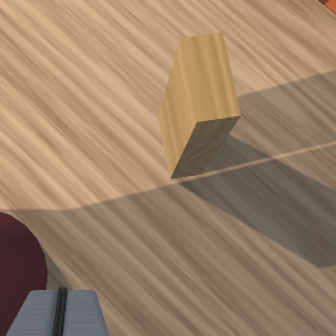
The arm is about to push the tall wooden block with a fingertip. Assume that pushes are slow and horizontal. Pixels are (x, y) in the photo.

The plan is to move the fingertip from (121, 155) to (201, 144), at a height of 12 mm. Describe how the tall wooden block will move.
It slides, and turns counterclockwise by about 65° (seen from above).
